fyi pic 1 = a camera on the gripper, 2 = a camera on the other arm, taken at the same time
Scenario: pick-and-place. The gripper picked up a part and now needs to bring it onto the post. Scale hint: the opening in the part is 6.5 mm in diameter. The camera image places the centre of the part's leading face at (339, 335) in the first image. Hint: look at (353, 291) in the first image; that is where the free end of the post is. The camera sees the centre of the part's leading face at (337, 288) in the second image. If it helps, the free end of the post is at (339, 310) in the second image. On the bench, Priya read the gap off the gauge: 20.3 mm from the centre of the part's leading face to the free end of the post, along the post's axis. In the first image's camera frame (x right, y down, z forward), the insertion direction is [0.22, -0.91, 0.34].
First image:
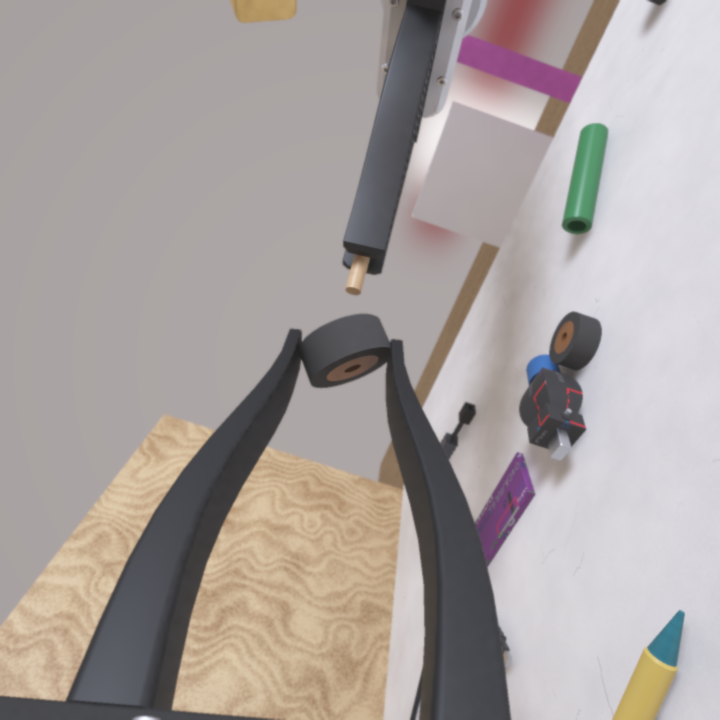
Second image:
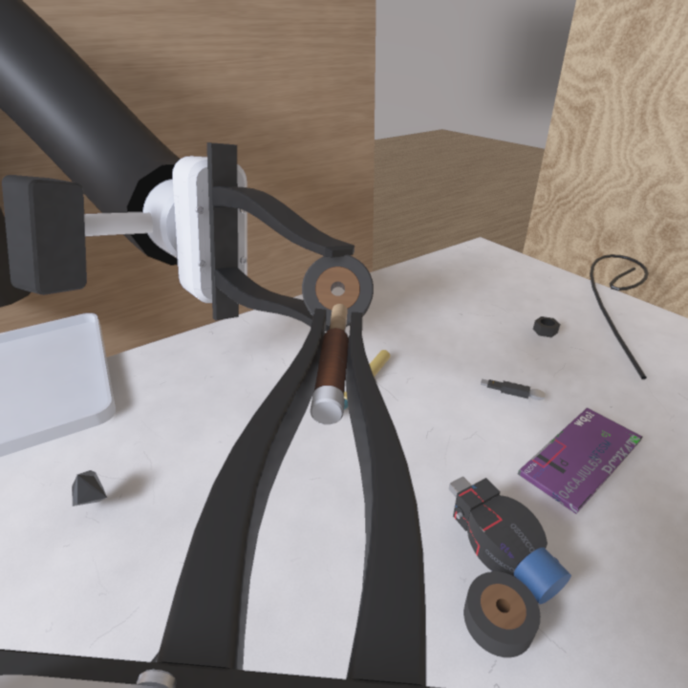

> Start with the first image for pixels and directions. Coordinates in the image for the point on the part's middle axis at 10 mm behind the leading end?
(348, 359)
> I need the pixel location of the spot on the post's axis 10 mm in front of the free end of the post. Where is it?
(347, 313)
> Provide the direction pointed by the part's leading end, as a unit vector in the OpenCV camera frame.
[-0.37, -0.88, 0.29]
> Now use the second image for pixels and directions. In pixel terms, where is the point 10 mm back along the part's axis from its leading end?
(338, 292)
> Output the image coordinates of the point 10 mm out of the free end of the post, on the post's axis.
(341, 300)
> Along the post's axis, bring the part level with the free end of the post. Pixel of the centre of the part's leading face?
(334, 309)
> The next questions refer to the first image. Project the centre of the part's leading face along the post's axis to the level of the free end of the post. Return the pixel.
(351, 288)
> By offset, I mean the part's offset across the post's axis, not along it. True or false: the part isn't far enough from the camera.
True
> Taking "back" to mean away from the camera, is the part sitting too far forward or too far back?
too far forward
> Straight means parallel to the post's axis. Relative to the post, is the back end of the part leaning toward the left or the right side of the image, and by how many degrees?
Toward the right side, 34 degrees
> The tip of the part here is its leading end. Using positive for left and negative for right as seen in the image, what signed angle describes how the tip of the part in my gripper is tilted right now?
34°
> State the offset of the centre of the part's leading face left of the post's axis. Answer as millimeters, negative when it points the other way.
+0.8
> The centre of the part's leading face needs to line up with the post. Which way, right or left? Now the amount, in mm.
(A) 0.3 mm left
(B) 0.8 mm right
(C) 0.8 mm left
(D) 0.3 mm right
B
